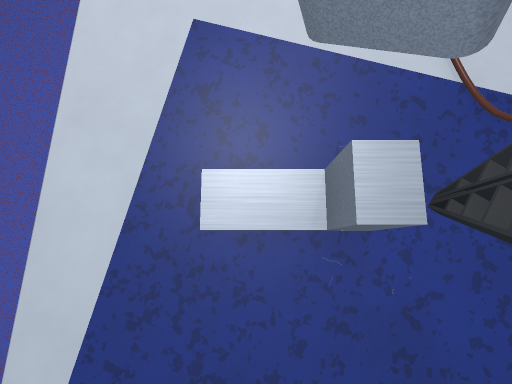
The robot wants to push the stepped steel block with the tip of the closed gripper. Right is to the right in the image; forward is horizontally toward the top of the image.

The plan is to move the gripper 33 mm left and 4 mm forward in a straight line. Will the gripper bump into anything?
Yes.
